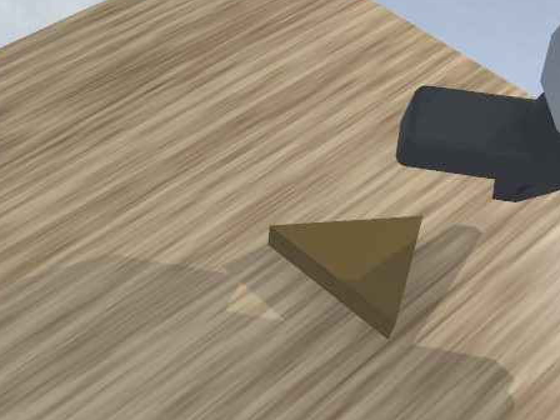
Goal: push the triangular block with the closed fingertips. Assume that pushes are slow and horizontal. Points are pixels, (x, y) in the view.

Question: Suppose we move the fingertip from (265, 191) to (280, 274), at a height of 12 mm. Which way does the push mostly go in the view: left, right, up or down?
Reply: down

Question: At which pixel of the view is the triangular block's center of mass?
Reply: (358, 261)

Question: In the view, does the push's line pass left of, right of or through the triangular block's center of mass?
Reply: Left of it

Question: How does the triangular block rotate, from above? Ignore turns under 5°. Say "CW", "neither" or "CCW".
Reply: CCW
